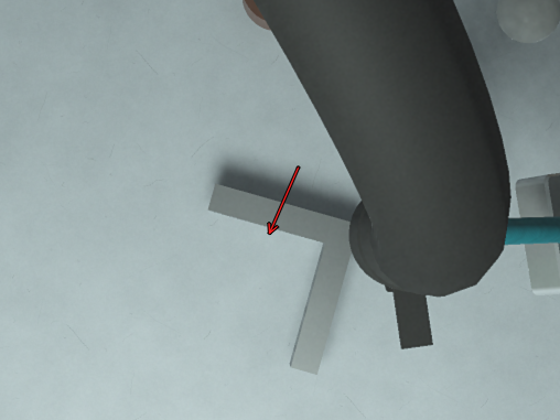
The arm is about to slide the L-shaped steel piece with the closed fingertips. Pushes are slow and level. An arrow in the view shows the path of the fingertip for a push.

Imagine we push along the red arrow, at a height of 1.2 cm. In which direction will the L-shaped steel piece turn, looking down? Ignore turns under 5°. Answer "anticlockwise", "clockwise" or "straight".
anticlockwise
